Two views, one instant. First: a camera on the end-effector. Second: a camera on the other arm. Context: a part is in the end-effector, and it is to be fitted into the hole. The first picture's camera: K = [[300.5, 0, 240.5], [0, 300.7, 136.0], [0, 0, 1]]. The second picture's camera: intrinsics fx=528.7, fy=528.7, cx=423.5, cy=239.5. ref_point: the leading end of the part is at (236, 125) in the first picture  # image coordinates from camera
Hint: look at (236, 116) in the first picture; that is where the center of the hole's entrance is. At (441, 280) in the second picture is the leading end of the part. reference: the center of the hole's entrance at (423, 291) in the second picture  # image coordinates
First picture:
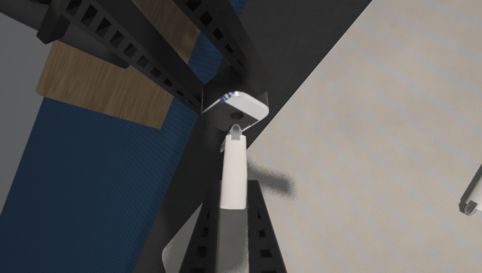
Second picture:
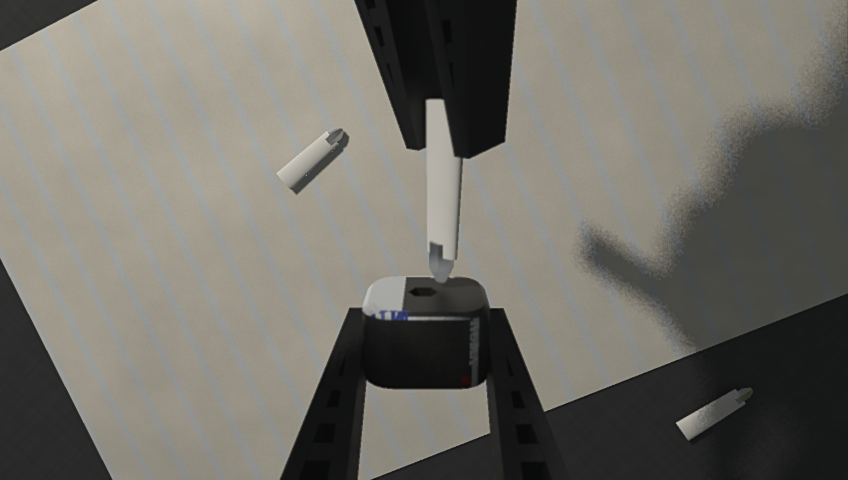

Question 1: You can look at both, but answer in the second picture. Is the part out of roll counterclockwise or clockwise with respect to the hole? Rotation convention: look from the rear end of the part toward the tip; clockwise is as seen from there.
counterclockwise
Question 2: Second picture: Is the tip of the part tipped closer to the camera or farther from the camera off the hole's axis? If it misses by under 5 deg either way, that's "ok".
ok
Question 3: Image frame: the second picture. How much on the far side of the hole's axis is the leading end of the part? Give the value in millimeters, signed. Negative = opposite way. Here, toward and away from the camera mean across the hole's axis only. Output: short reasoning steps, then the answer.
The second picture: tip at (441, 280), hole at (423, 291)
The first picture: tip at (236, 125), hole at (236, 116)
Let g be the gap along the axis, d the offset away from the second picture's camera, and s the offset to the right in the second picture
s ≈ 3.9 mm
In the second picture it looks 2.4 mm out along the axis: 0.94 g + 0.35 d - 0.01 s = 2.4
In the first picture it looks -0.5 mm across the axis (right is positive): 0.72 d - 0.69 s = -0.5
Solving: g = 1.5 mm, d = 3.0 mm
=> 3.0
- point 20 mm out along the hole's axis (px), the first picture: (238, 156)
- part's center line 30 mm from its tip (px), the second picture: (444, 141)
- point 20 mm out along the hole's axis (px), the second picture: (422, 199)
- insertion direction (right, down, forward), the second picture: [0.00, 0.97, 0.26]
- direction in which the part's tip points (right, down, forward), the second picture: [-0.01, 0.95, 0.31]
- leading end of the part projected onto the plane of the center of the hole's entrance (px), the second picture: (441, 286)
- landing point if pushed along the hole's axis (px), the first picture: (235, 122)
